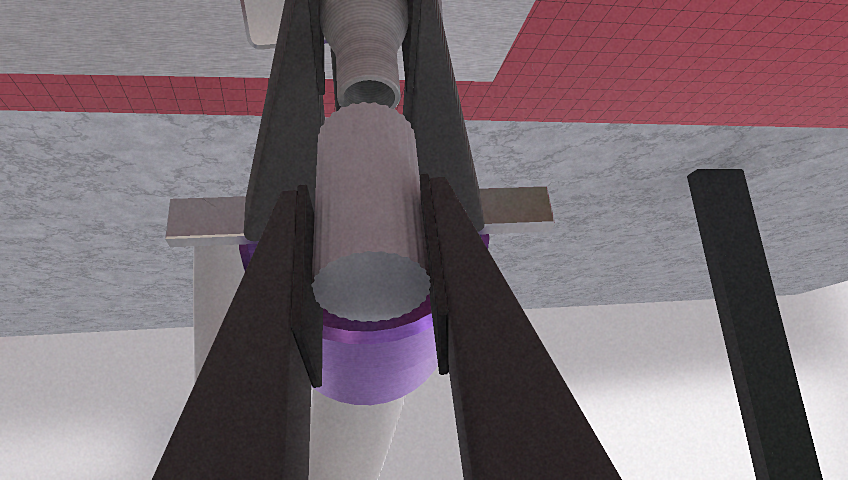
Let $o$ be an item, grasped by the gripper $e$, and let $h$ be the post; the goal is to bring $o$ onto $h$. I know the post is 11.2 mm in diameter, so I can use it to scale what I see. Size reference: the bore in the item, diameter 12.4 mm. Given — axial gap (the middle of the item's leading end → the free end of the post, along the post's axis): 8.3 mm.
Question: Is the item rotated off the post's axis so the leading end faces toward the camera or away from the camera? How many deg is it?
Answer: 12.2 deg away
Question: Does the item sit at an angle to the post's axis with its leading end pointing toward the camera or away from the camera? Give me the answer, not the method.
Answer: Away
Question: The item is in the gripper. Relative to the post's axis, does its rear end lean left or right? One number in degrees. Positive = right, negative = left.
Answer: -0.8
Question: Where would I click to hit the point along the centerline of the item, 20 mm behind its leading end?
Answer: (369, 228)
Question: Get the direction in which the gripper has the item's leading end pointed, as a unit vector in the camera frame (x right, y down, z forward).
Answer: [-0.08, -0.76, 0.64]
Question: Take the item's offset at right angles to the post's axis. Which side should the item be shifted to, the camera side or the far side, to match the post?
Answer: The camera side, 1 mm.
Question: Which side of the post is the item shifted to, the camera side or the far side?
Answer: The far side, 1 mm.
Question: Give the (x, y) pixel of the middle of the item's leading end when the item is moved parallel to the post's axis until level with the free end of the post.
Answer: (364, 104)
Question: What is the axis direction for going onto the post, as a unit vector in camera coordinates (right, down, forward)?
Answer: [-0.09, -0.88, 0.47]
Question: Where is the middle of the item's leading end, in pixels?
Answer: (366, 141)
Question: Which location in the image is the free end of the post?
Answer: (369, 98)
